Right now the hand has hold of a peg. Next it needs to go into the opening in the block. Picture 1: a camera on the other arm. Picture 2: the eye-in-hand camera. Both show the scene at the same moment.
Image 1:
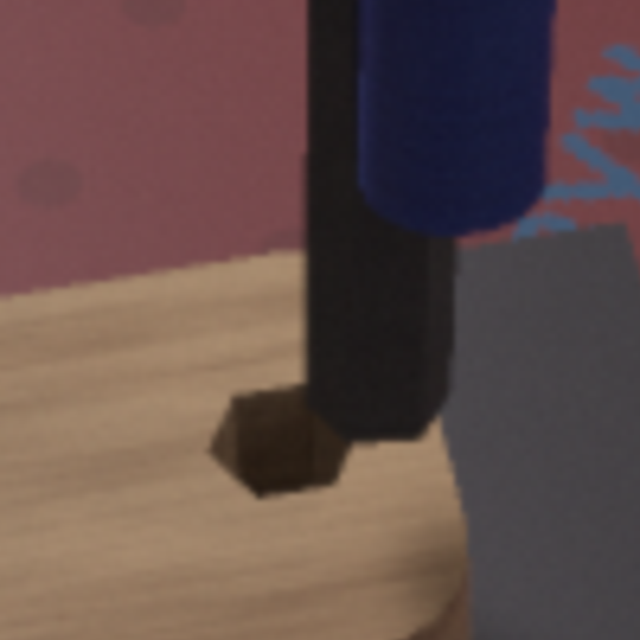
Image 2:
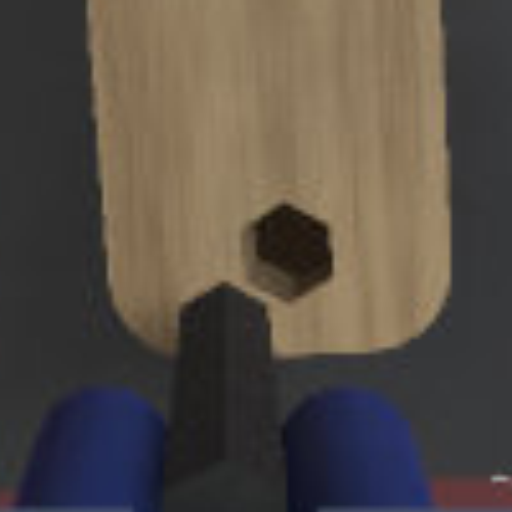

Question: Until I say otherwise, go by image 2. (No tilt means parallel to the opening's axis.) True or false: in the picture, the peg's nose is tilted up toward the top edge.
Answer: True
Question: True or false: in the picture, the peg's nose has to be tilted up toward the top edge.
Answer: False
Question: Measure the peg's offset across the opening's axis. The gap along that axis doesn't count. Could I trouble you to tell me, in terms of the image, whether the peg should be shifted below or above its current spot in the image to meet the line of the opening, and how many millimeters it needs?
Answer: Above, 5.6 mm
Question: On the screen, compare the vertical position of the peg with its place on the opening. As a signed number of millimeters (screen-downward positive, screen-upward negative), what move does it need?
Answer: -5.6 mm
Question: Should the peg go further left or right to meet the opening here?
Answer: right
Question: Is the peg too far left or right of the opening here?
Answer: left
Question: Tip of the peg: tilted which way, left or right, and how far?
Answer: 6.1° to the left
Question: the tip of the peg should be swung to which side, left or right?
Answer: right
